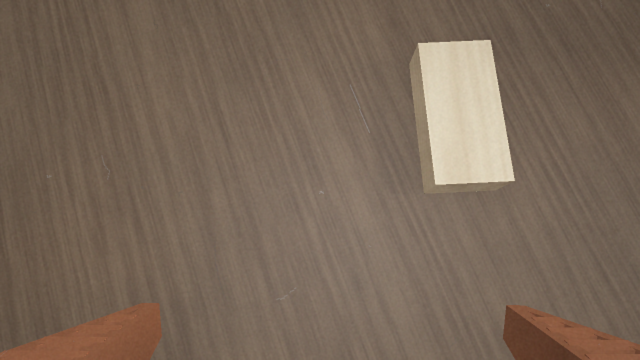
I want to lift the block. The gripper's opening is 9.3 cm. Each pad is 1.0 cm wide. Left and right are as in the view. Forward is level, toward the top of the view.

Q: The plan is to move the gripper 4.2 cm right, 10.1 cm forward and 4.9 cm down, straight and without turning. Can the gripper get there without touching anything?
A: Yes

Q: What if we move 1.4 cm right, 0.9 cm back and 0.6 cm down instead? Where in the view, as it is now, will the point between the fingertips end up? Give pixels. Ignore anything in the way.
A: (380, 351)

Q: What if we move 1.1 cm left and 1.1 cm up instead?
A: (290, 325)
